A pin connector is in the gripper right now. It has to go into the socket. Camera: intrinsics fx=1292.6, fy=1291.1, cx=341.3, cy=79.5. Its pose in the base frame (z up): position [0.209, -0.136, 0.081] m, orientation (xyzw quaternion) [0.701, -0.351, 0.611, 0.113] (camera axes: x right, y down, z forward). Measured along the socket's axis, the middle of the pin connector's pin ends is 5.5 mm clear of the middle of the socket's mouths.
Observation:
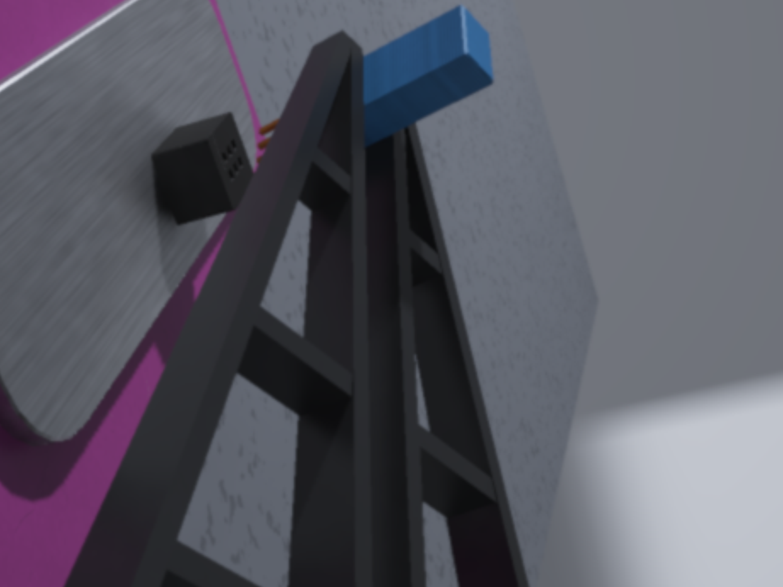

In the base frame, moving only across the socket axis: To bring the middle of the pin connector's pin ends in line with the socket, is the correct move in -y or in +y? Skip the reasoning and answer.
-y
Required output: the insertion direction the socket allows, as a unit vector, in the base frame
[0.00, 0.00, -1.00]
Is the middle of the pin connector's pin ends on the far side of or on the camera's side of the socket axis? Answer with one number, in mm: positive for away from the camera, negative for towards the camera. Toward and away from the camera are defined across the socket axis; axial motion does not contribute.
-2.8
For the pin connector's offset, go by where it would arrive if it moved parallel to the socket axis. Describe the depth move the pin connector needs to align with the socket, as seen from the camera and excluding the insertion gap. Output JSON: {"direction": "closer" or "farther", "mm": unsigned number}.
{"direction": "farther", "mm": 2.8}
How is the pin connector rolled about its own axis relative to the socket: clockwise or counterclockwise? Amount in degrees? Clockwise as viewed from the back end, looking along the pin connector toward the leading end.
Counterclockwise, 30°
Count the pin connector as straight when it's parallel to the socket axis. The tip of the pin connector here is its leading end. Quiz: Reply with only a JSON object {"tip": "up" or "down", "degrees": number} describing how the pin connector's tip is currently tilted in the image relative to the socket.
{"tip": "down", "degrees": 10}
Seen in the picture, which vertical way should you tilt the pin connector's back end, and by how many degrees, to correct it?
Down, 10°
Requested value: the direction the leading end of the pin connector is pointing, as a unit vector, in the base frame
[0.07, -0.28, -0.96]
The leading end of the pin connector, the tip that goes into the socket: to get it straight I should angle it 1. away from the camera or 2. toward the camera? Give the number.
2
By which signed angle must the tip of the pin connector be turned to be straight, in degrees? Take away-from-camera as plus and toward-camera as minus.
-13°
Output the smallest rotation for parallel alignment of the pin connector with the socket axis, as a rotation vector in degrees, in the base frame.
[16, 4, 0]
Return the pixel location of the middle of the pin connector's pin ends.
(265, 152)
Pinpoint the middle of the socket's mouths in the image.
(232, 159)
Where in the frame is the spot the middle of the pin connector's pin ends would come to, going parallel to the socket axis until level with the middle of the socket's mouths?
(226, 163)
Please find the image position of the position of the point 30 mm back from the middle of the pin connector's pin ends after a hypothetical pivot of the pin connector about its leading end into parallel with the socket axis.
(488, 89)
